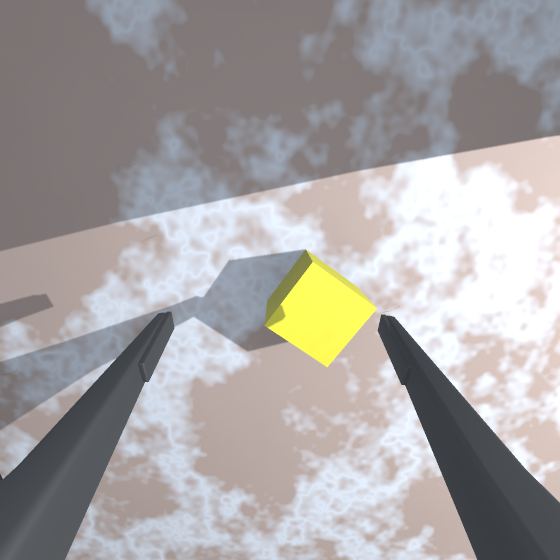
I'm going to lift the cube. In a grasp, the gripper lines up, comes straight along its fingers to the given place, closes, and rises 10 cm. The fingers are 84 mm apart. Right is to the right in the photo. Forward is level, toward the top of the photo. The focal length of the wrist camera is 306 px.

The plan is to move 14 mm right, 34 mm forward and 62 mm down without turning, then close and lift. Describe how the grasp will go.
The fingers miss it, and close on air.
